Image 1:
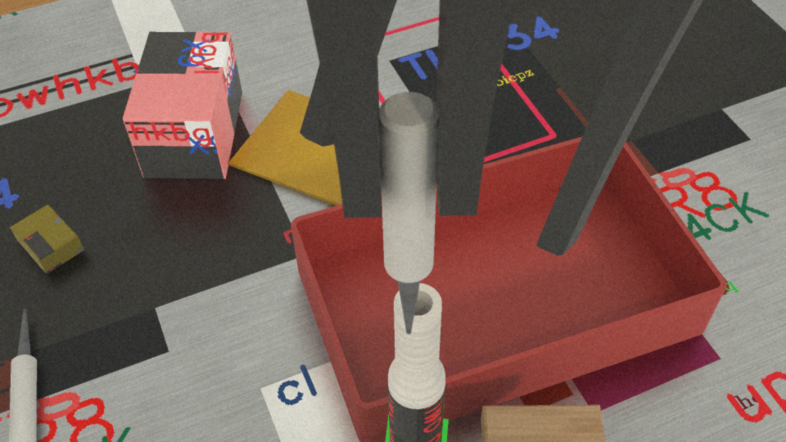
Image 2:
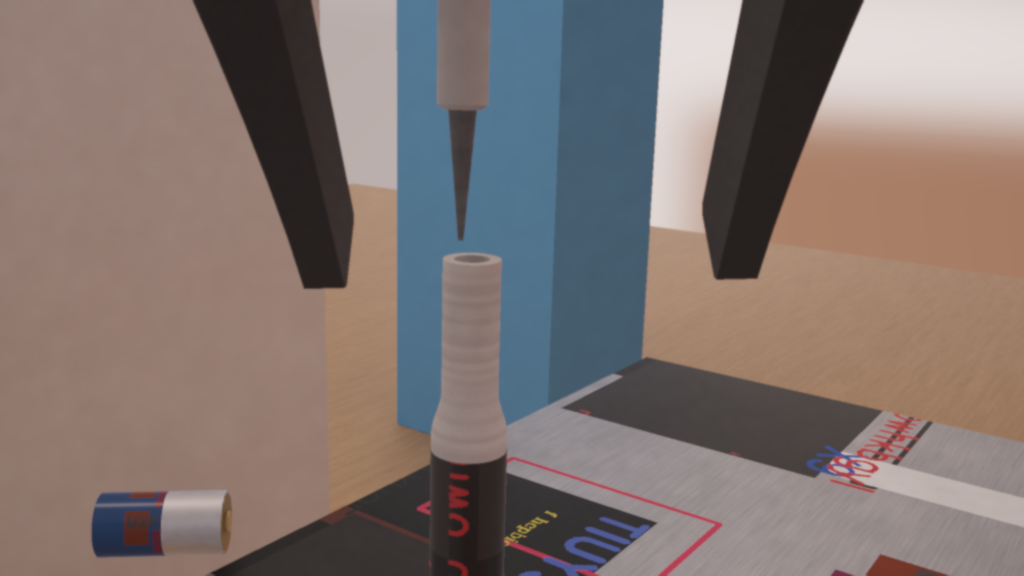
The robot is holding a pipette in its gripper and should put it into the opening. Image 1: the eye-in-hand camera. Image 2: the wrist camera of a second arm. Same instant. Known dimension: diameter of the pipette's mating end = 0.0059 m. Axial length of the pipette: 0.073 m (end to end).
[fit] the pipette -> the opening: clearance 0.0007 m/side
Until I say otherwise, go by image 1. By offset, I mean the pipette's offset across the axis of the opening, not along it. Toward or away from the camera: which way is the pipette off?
Toward the camera

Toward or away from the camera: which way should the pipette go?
Away from the camera

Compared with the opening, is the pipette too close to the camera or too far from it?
Too close

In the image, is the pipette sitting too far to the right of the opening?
No

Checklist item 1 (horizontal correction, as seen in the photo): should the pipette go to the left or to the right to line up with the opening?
Right

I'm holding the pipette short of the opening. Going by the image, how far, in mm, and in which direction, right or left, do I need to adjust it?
2.1 mm, right
